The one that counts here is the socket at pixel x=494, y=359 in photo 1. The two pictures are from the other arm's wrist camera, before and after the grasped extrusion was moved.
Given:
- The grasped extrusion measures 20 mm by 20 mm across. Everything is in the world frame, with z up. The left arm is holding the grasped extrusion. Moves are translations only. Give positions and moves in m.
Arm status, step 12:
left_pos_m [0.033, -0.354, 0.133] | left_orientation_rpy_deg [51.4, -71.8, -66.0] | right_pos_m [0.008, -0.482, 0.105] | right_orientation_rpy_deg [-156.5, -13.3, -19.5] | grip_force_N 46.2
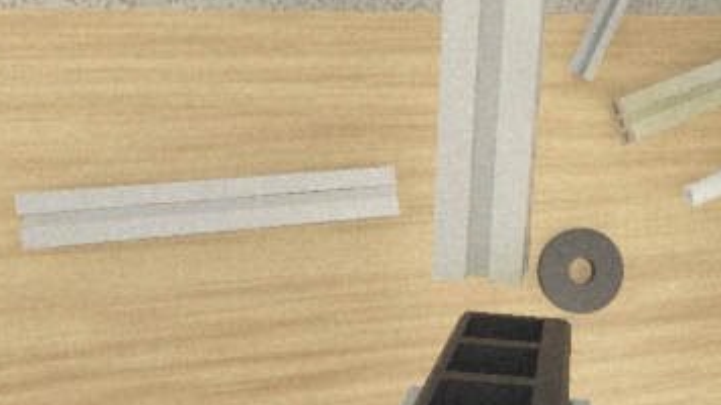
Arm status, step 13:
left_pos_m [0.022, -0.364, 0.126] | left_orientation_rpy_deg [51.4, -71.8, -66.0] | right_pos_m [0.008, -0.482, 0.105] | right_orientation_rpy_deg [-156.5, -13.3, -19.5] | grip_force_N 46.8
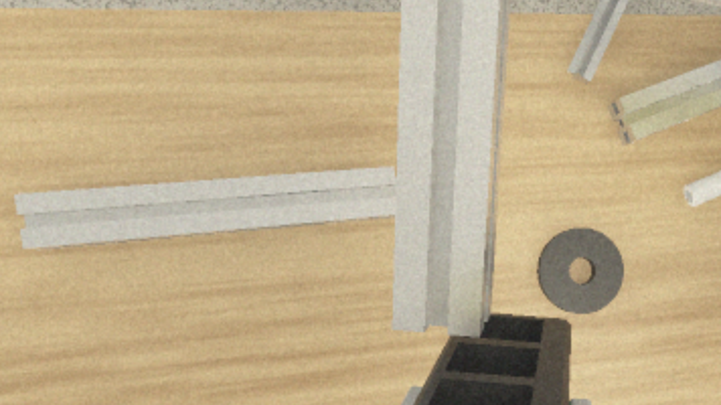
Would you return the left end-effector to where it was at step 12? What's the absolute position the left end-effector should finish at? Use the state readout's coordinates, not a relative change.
[0.033, -0.354, 0.133]
